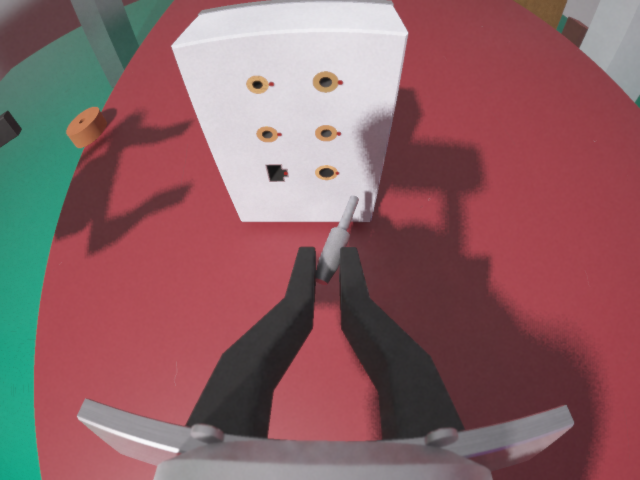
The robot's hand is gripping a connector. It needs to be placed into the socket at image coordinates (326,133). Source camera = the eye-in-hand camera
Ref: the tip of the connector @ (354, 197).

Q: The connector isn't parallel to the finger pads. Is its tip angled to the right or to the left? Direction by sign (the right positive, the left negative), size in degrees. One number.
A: 20

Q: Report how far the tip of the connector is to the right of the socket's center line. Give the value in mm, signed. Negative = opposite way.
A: 11

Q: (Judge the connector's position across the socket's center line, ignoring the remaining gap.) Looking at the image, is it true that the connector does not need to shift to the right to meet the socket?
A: Yes

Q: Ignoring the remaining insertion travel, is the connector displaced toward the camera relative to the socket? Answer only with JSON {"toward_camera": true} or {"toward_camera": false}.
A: {"toward_camera": false}

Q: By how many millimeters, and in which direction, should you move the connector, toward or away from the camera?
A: 19 mm toward the camera

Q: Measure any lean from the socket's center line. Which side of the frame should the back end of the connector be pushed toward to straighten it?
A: Right

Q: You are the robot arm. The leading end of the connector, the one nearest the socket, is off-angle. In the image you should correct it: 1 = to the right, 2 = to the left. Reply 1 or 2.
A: 2
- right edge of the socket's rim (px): (331, 133)
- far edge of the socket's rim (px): (326, 137)
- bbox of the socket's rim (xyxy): [320, 129, 331, 137]
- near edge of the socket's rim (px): (325, 129)
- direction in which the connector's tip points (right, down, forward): [0.36, -0.83, 0.43]
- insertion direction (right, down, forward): [0.02, -0.88, 0.47]
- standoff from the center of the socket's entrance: 19 mm
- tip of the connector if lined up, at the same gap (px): (325, 167)
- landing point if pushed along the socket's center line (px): (352, 163)
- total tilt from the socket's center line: 20°
